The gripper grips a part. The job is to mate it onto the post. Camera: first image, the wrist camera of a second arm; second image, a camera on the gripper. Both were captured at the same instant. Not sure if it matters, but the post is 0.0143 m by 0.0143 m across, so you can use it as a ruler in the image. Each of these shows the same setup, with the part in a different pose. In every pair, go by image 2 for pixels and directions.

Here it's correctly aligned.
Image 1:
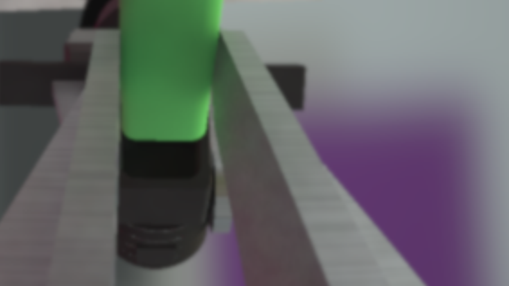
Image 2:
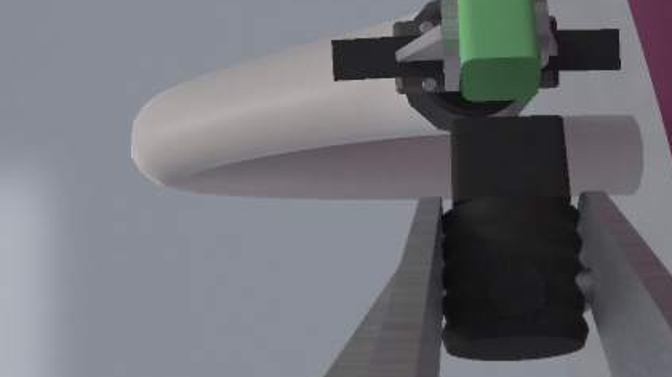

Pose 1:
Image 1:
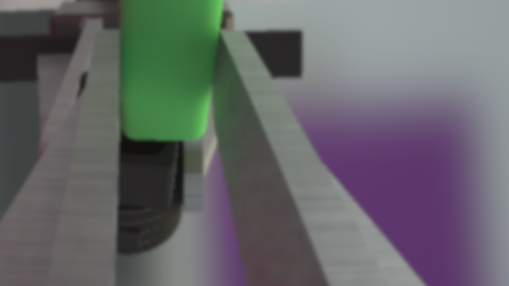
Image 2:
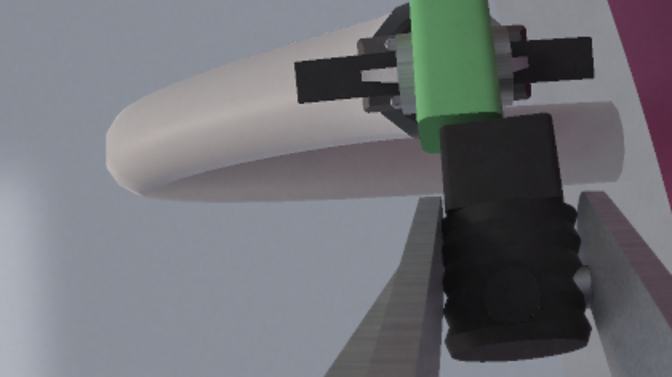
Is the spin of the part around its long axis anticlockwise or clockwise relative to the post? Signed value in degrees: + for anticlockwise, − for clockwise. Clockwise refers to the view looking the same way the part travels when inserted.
+5.8
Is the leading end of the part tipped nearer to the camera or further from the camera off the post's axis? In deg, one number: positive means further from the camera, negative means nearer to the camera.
0.0
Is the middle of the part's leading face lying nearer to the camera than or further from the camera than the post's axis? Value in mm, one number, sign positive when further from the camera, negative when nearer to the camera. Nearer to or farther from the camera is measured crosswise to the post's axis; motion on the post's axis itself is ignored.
+2.0
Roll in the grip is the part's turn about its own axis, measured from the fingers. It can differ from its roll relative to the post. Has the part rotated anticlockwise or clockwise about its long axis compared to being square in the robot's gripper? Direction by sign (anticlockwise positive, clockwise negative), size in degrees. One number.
+5.7
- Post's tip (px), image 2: x=461, y=133

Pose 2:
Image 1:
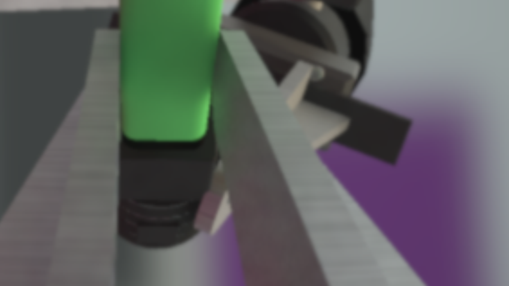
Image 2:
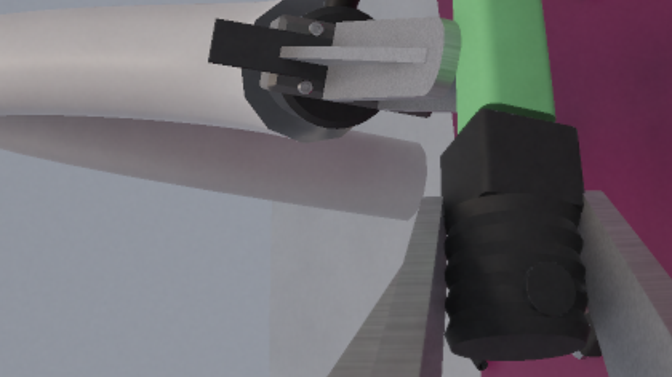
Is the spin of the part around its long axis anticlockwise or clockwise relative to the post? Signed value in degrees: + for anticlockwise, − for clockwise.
0.0
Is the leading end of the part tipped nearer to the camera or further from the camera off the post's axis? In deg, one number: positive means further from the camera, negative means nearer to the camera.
+0.6
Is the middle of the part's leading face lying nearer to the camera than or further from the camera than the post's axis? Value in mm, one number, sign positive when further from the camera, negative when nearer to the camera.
0.0
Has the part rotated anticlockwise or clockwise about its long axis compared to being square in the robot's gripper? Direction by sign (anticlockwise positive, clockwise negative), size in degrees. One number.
-24.8
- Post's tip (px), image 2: x=506, y=127

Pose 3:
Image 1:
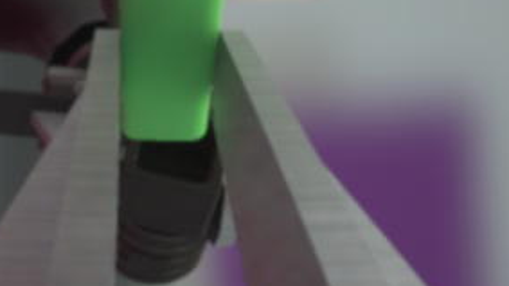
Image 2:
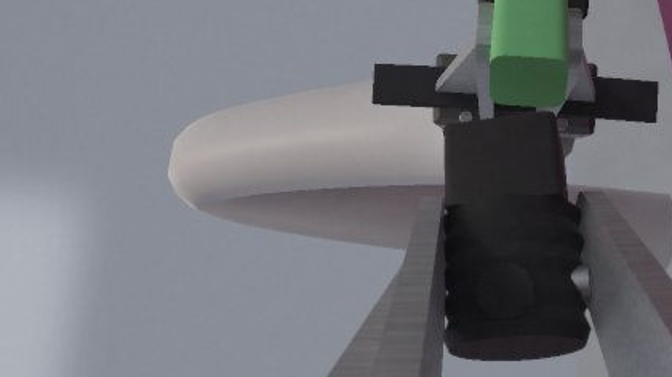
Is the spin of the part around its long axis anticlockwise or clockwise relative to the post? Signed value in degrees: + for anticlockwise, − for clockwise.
+11.2
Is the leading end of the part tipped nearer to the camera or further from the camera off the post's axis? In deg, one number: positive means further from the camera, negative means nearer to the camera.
-6.4
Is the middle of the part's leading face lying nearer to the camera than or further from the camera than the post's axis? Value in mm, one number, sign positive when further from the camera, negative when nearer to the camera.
0.0
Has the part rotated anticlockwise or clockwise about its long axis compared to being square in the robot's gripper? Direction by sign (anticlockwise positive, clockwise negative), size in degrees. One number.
+11.2
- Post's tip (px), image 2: x=528, y=82
